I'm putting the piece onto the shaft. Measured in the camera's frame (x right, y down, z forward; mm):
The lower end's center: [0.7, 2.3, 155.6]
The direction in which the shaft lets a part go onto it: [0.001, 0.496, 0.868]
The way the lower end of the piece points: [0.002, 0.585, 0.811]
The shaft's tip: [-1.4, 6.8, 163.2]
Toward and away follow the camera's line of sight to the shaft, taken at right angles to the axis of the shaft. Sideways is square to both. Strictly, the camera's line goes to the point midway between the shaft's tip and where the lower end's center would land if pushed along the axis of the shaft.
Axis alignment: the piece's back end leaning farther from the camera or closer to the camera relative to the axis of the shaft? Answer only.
farther

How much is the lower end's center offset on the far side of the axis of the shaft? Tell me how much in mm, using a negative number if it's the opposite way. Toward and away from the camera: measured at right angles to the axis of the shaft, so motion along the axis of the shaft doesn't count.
0

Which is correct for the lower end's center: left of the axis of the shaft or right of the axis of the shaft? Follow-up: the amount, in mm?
right, 2 mm
